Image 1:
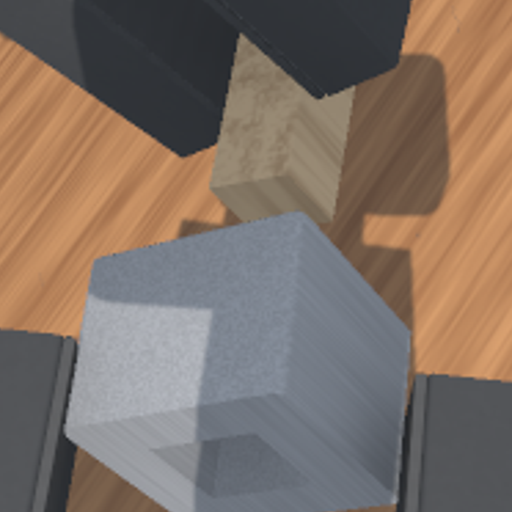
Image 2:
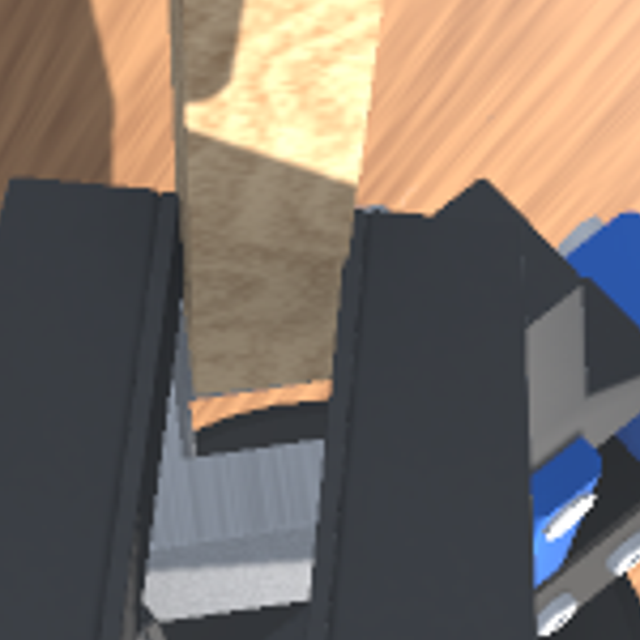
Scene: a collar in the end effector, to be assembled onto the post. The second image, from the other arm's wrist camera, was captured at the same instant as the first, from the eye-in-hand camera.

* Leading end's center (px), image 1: x=254, y=295
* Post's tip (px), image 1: x=271, y=205
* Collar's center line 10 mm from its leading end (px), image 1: x=240, y=411
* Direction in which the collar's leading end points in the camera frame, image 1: [0.12, -0.90, 0.43]
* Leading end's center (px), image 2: x=252, y=373
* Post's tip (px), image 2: x=254, y=323
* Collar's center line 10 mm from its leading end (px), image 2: x=265, y=432
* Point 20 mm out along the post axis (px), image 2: x=249, y=439
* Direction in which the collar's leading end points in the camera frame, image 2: [-0.09, -0.39, -0.92]
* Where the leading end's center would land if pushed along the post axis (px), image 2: x=254, y=322
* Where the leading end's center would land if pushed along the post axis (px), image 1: x=271, y=205

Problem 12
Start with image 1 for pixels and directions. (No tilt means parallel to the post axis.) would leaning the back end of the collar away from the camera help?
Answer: yes

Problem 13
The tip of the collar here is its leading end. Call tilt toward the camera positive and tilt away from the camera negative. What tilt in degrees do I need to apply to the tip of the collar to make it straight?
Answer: +5°

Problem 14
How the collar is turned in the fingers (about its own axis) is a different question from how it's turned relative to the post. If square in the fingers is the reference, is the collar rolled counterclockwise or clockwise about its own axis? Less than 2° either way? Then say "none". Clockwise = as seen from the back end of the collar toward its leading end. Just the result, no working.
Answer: Counterclockwise

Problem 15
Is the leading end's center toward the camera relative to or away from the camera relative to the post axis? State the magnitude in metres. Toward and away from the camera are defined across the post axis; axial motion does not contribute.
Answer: 0.000 m

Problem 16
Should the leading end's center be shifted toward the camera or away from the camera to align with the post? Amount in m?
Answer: 0.000 m

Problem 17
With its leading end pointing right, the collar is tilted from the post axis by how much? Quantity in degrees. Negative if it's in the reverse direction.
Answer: -3

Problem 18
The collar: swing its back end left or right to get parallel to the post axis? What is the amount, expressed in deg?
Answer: Left, 3°

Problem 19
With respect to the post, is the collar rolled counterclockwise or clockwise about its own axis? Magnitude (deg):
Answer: 0°

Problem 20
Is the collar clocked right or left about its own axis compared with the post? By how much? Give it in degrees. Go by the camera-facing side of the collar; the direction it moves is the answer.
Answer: 0°
